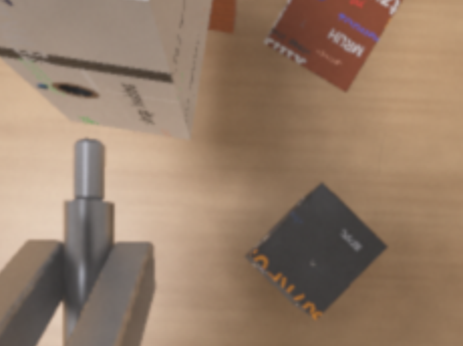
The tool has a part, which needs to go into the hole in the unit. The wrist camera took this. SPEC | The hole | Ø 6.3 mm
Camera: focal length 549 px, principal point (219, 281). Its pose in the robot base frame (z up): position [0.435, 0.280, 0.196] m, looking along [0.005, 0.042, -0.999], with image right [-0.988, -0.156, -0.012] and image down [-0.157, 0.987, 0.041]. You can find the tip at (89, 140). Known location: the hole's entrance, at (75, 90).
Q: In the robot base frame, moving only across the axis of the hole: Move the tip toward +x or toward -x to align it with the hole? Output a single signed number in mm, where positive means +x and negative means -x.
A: 3.8

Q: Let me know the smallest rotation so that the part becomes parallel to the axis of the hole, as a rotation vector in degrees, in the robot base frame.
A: [0, 0, -8]

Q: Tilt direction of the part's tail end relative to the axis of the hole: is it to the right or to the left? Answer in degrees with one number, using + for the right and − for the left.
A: 8

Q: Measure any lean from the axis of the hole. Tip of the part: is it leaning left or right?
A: Left.

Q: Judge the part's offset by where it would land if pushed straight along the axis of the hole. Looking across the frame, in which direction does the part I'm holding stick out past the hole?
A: To the right.

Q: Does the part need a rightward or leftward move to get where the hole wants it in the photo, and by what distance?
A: Leftward, 3.6 mm

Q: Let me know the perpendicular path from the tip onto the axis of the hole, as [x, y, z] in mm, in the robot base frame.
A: [3.8, 0.0, -0.1]

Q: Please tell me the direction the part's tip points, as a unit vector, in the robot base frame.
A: [0.14, -0.99, 0.00]

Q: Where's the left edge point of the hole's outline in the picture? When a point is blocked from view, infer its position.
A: (57, 86)

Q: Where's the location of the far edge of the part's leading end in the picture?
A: (89, 142)

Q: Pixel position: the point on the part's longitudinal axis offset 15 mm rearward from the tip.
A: (89, 224)

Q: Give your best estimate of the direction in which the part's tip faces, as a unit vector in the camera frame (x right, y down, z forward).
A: [0.02, -1.00, -0.04]

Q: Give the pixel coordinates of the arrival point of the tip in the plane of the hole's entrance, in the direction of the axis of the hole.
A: (96, 93)
